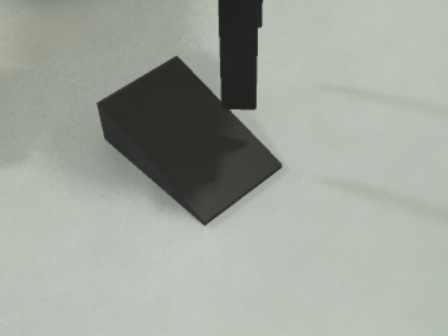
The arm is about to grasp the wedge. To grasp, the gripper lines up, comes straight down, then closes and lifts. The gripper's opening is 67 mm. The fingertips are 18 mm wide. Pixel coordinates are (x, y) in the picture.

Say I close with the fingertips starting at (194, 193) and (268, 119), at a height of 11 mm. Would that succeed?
No.
